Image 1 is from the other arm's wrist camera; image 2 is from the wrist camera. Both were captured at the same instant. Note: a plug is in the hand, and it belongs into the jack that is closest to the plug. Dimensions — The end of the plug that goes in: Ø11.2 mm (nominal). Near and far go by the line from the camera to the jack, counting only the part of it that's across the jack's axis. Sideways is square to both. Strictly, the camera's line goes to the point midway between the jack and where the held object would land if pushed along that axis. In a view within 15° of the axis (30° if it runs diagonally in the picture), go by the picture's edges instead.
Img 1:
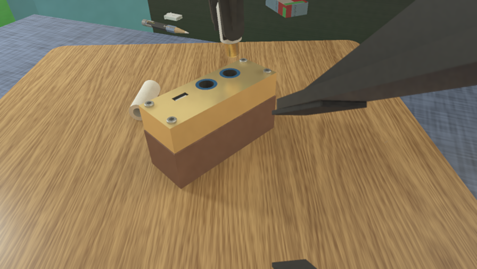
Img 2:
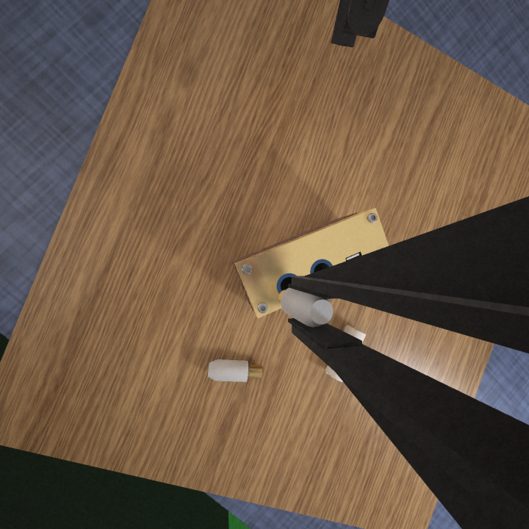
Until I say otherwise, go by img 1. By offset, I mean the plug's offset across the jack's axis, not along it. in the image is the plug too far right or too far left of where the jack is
too far right
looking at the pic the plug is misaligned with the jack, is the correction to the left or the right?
to the left
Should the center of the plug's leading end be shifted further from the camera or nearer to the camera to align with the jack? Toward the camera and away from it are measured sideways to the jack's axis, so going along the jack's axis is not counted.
nearer
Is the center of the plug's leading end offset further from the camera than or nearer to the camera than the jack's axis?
further
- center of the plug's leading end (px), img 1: [232, 55]
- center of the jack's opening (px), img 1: [229, 73]
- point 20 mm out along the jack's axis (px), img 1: [229, 49]
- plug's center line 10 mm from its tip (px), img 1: [231, 43]
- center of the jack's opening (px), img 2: [289, 285]
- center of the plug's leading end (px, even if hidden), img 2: [286, 297]
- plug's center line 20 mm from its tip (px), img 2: [298, 302]
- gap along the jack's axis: 12.2 mm
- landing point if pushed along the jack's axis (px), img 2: [281, 294]
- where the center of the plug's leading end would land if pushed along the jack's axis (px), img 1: [233, 68]
